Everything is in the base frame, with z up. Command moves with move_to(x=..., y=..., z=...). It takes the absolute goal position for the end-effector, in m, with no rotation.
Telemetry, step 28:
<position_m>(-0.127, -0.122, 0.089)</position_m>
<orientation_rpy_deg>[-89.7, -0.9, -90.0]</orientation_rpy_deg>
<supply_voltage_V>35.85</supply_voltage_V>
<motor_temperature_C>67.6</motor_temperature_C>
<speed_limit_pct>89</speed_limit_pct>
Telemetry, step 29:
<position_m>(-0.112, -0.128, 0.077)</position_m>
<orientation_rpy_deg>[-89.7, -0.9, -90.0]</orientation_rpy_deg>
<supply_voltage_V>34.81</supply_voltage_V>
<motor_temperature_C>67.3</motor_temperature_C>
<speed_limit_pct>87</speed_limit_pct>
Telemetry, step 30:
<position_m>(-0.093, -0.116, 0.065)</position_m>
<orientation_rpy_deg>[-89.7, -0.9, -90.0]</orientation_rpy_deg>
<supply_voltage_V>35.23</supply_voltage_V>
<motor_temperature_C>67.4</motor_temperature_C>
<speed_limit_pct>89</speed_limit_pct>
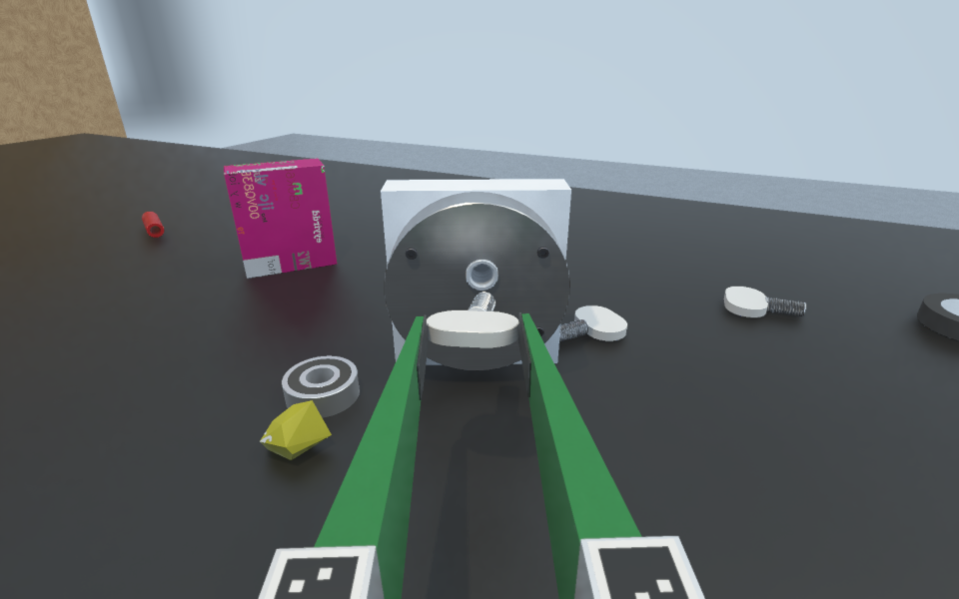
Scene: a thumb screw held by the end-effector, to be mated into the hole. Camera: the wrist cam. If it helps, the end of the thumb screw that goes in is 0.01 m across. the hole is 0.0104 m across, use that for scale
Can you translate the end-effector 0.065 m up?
move_to(x=-0.093, y=-0.116, z=0.130)
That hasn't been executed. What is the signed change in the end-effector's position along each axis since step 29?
(0.019, 0.012, -0.012)
